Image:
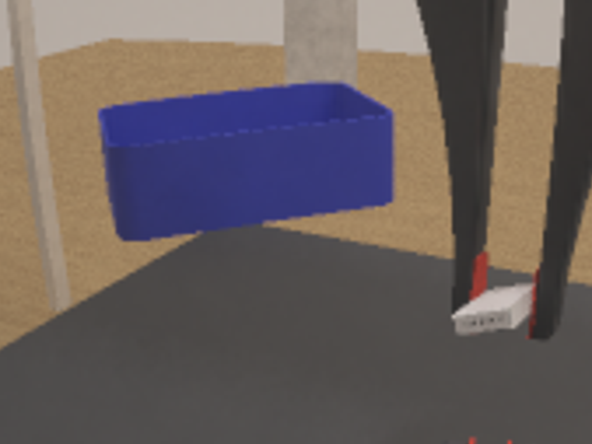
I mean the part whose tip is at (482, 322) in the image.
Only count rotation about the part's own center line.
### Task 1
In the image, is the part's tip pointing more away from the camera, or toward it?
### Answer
Toward
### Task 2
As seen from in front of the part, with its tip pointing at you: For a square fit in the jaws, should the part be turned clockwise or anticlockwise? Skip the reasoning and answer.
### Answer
Clockwise
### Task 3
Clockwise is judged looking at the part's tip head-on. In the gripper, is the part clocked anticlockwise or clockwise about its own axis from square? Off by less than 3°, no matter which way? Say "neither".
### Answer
Anticlockwise
